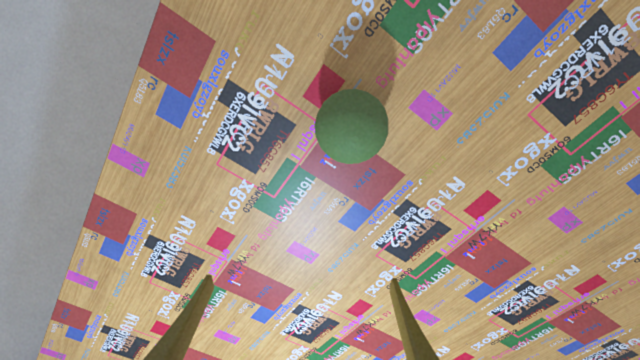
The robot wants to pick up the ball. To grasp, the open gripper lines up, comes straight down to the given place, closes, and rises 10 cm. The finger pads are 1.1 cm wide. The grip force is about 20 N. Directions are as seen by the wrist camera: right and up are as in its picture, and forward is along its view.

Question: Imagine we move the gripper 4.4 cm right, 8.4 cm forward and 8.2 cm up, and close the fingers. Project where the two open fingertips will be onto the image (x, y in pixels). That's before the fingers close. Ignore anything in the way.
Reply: (303, 147) and (415, 148)

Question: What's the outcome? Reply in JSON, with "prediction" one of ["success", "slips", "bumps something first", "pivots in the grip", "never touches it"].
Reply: {"prediction": "slips"}
